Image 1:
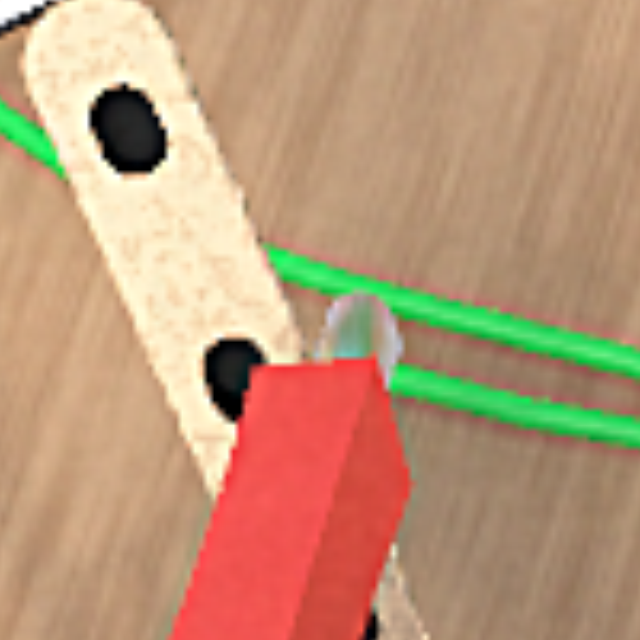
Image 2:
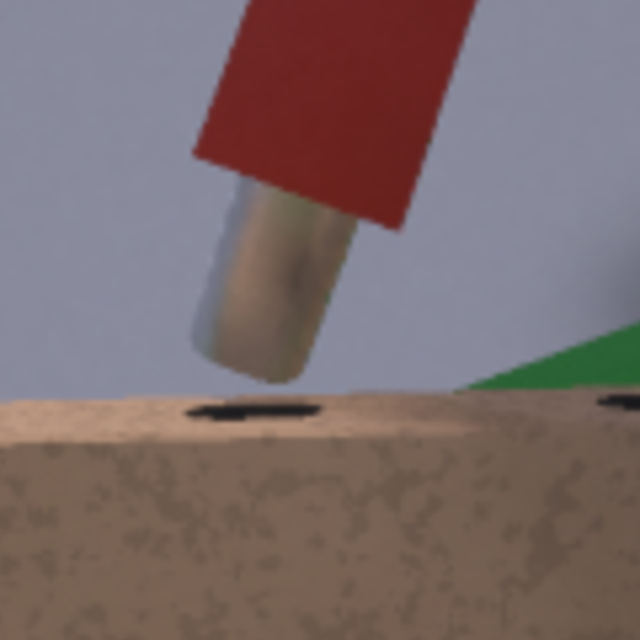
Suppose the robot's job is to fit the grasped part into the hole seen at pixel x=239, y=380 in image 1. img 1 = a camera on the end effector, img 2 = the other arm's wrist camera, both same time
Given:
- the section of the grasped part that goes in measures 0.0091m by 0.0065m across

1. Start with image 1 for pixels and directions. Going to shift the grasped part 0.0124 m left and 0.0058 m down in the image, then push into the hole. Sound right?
No. Tilt the grasped part's back end 14° right and 25° up in the image, pivoting on its tip. Roll it 10° counterclockwise, as seen from its back end. Then make that move, and guide it straight in.
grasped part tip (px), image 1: [365, 328]
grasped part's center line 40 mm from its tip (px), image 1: [280, 601]
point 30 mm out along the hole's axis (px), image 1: [243, 449]
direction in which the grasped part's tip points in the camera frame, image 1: [0.24, -0.69, 0.68]
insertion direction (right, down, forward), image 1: [0.01, -0.33, 0.95]
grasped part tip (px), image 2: [245, 353]
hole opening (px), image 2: [253, 411]
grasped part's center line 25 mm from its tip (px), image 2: [350, 48]
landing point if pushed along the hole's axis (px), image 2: [246, 381]
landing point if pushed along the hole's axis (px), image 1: [364, 324]
